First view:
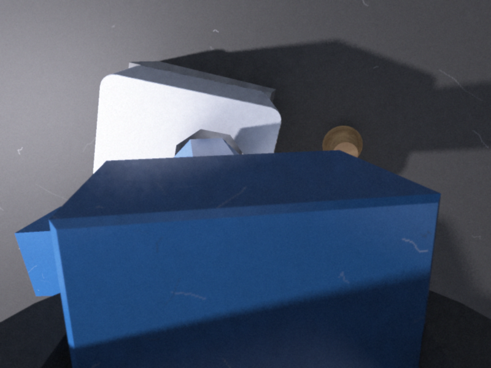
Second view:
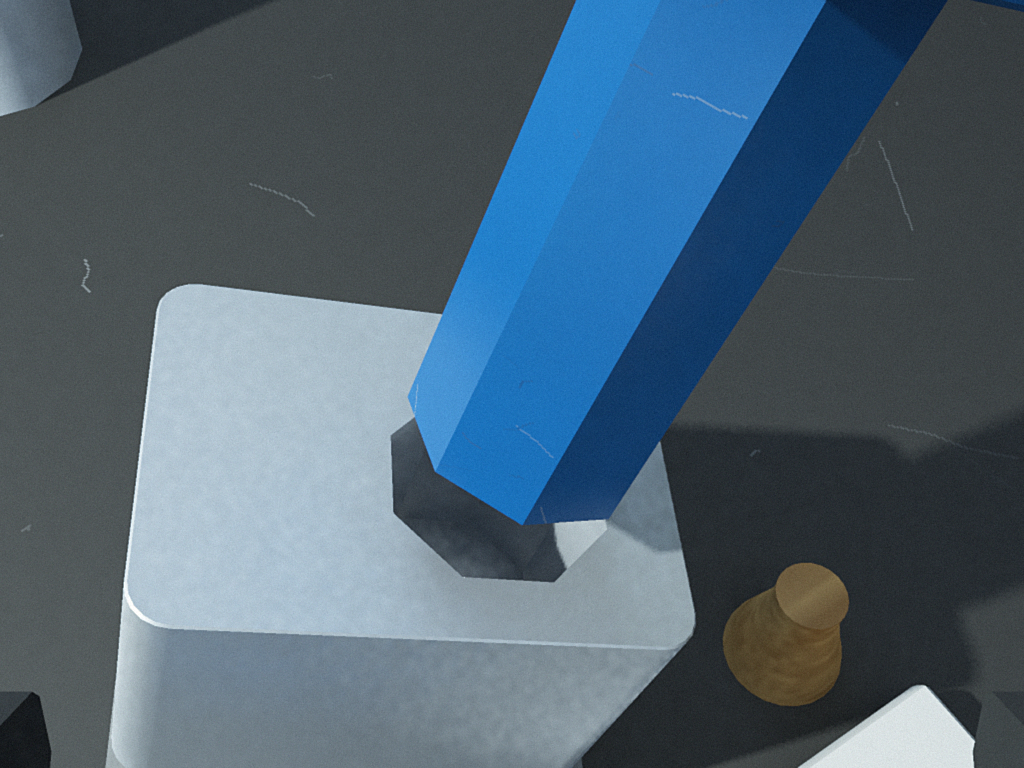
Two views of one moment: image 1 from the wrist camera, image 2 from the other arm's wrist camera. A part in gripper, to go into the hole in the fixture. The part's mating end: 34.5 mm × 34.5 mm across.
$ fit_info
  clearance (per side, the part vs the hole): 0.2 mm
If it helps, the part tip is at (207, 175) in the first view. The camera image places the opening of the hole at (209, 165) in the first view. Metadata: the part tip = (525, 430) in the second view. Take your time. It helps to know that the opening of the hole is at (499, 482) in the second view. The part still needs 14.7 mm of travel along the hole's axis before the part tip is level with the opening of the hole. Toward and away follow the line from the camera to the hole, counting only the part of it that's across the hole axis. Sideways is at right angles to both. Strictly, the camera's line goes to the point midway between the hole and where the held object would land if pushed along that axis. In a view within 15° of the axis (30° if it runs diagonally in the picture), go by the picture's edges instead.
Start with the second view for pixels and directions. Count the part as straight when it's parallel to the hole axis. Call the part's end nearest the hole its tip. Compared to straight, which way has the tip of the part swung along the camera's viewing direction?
Toward the camera
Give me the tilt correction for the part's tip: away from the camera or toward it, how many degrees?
Away from the camera, 9°
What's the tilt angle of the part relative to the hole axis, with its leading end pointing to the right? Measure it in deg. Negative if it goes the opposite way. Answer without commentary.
-1
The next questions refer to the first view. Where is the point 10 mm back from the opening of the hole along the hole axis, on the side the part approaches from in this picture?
(208, 172)
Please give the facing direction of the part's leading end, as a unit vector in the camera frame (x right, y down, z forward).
[-0.17, -0.25, 0.95]
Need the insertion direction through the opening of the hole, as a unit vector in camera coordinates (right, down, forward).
[-0.06, -0.36, 0.93]
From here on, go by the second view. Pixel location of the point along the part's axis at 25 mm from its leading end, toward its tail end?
(590, 310)
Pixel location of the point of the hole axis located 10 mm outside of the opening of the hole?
(517, 447)
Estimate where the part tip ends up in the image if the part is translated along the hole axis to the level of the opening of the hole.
(498, 482)
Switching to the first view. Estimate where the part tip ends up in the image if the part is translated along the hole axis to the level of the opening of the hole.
(208, 165)
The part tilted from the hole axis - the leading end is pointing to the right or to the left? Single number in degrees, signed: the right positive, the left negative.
-5
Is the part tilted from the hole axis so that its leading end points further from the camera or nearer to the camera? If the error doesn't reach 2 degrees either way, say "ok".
further
